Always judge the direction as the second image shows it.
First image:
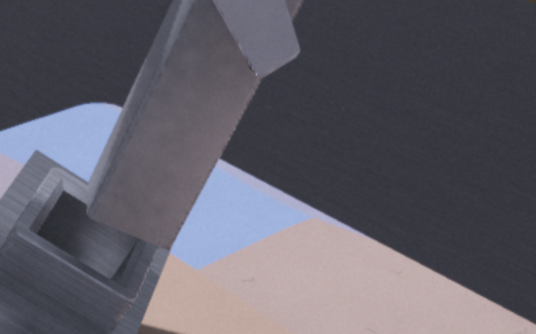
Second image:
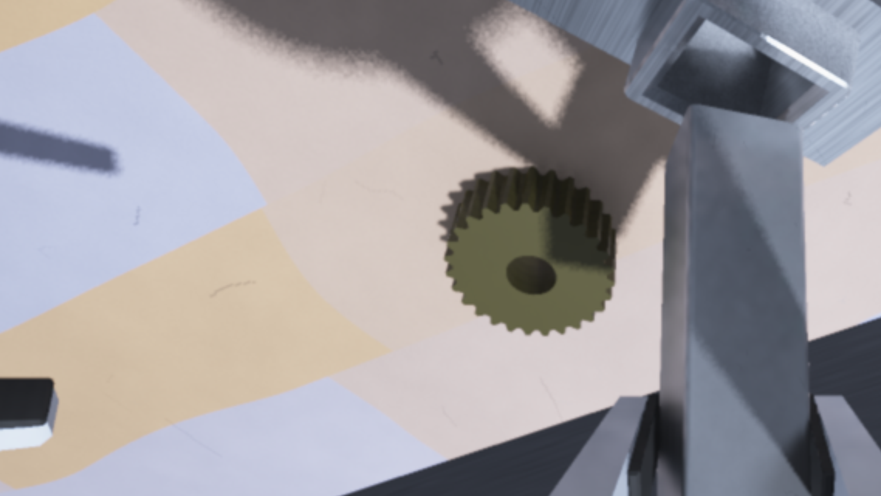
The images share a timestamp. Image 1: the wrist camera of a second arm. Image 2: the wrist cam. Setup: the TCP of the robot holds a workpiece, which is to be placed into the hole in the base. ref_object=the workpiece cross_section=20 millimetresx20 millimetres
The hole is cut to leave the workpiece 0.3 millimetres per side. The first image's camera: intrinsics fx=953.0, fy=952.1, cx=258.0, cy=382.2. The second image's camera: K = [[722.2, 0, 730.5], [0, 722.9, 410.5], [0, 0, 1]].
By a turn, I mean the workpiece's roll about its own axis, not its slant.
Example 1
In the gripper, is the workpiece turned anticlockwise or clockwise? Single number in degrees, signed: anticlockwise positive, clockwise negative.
-17.3
